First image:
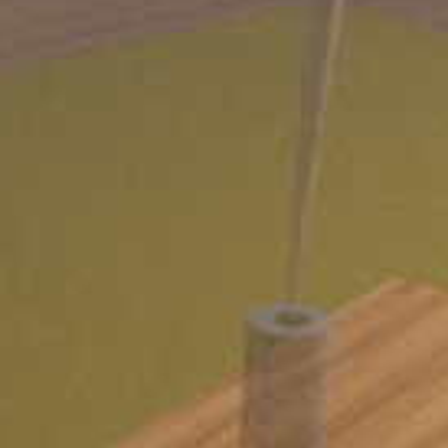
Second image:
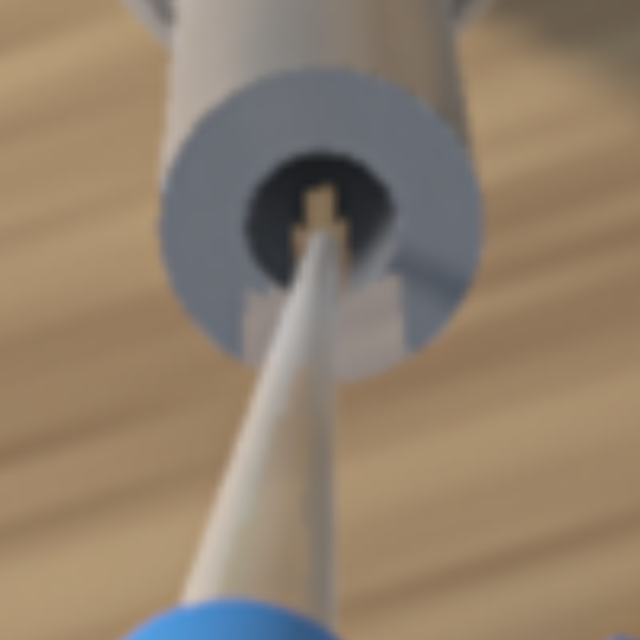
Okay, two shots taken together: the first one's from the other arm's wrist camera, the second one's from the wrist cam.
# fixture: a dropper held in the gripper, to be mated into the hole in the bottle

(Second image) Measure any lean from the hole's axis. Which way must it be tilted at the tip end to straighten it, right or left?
left
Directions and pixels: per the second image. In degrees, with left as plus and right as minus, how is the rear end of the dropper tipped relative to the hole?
+3°
